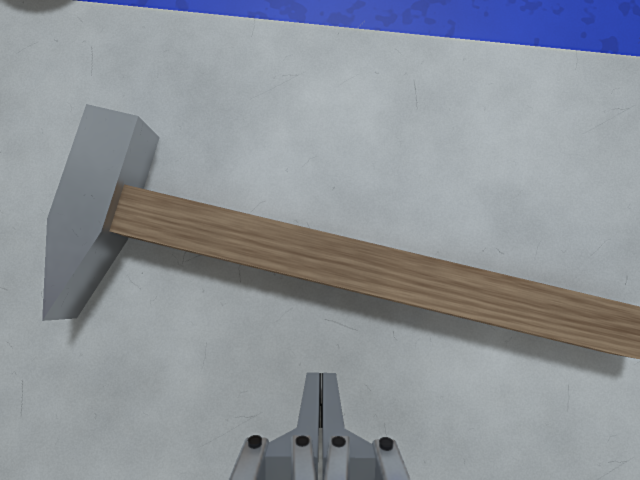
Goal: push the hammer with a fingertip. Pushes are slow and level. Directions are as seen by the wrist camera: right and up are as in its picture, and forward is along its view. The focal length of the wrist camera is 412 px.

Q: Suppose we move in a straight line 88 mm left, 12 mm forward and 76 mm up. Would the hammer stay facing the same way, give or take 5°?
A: No

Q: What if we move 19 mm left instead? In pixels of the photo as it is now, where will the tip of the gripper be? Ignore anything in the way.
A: [278, 387]

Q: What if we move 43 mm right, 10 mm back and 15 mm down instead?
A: [427, 433]

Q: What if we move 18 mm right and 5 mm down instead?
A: [363, 397]
